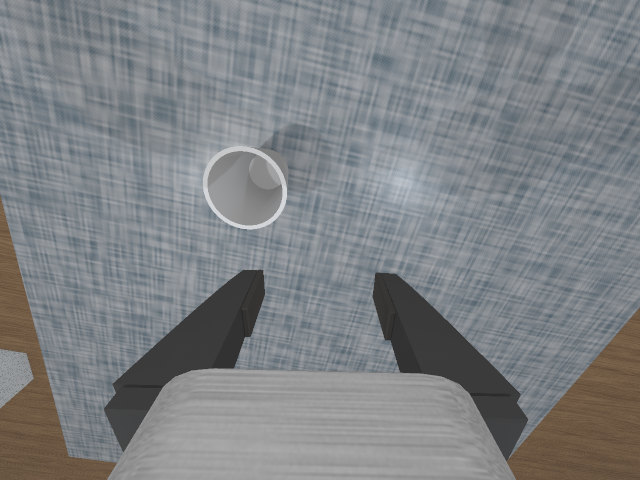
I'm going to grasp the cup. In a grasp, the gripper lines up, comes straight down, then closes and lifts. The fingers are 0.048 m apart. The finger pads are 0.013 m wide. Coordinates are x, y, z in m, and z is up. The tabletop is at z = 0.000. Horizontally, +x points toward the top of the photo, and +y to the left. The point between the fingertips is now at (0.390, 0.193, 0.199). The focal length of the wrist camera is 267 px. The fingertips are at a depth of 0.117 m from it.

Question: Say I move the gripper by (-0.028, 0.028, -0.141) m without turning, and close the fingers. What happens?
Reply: The fingers miss it, and close on air.

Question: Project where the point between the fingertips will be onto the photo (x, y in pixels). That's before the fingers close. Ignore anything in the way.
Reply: (291, 227)

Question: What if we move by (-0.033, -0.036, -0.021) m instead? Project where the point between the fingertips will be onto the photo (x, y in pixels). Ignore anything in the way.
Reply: (384, 313)

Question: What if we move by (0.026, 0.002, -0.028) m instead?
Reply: (315, 208)

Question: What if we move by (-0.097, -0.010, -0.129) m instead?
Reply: (330, 294)

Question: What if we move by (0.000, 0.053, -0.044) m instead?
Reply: (230, 242)

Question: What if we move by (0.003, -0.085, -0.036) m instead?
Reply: (474, 243)

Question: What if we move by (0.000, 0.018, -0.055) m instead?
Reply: (291, 235)

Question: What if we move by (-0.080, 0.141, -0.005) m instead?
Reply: (77, 394)

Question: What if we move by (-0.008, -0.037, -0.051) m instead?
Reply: (379, 249)
